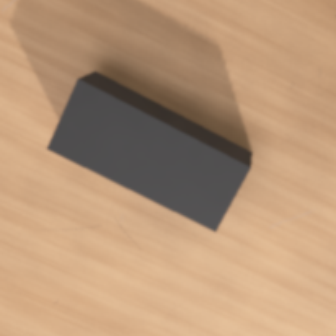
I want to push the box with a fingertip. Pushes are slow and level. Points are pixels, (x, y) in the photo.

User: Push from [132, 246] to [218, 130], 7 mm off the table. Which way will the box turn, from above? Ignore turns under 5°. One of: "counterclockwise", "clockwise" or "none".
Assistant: counterclockwise
